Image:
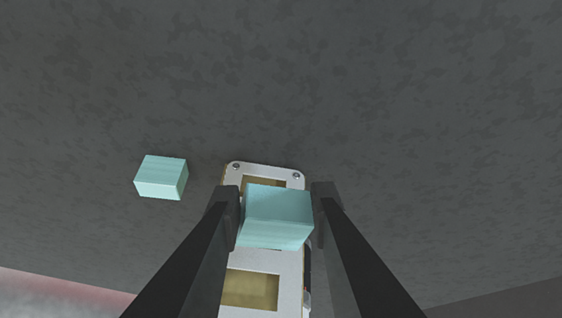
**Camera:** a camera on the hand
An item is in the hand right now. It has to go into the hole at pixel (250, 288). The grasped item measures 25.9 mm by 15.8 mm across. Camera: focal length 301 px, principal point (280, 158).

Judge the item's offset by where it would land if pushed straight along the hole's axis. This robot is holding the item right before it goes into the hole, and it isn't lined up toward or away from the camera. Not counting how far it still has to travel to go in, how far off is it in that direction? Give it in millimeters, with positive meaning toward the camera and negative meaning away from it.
-14.5 mm
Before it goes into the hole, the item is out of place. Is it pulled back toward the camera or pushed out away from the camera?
Pushed out
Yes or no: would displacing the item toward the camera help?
Yes
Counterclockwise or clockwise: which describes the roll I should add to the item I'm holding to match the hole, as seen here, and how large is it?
Clockwise, 5.9°.
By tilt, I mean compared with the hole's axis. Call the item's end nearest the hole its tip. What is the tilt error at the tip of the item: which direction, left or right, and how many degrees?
Left, 5.6°
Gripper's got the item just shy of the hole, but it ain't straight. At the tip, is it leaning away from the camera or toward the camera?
Toward
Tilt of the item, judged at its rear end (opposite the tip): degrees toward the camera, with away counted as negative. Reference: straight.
-3.2°
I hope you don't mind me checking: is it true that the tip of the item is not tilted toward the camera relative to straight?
No
